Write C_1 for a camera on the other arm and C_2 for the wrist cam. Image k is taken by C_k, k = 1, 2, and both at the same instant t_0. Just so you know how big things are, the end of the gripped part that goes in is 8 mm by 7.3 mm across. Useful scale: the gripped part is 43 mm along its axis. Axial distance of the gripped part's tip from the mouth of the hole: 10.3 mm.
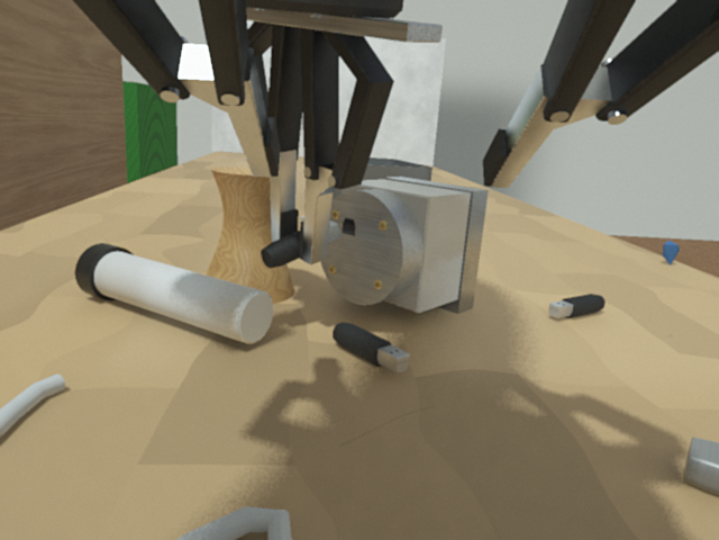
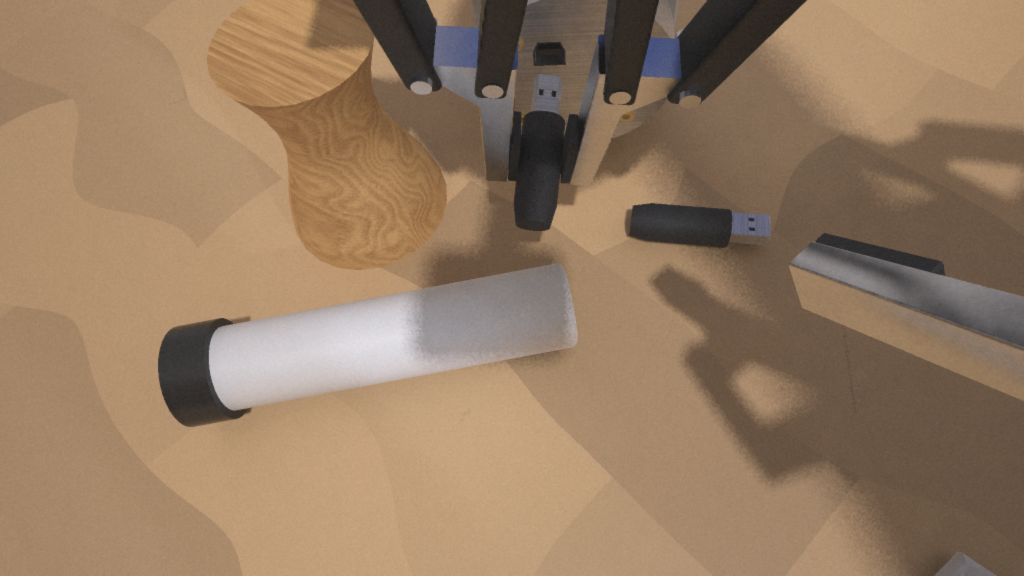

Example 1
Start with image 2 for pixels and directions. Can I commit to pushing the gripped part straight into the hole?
Not yet. Tilt the gripped part's tail end 5° right and 16° to the near side, pivoting on its leading end. Turn it 8° counterclockwise, as seen from its tail end. Then slide it straight in.
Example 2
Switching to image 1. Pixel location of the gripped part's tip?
(335, 228)
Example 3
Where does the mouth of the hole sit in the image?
(348, 226)
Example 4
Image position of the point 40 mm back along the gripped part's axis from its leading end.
(271, 256)
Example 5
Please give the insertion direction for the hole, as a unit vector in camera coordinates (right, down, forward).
[0.67, -0.15, 0.72]
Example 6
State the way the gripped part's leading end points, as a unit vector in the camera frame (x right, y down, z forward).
[0.73, -0.38, 0.56]
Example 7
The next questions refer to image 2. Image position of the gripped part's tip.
(548, 80)
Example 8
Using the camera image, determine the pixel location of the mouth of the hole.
(549, 54)
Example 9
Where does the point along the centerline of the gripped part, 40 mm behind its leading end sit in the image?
(533, 215)
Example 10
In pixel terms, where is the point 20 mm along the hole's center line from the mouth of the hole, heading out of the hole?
(548, 106)
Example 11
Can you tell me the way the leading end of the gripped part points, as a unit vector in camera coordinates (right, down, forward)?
[0.11, -0.98, 0.19]
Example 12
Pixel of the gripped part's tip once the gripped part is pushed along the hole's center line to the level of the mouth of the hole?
(548, 54)
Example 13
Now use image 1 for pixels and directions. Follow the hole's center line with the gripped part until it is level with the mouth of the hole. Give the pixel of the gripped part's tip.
(348, 226)
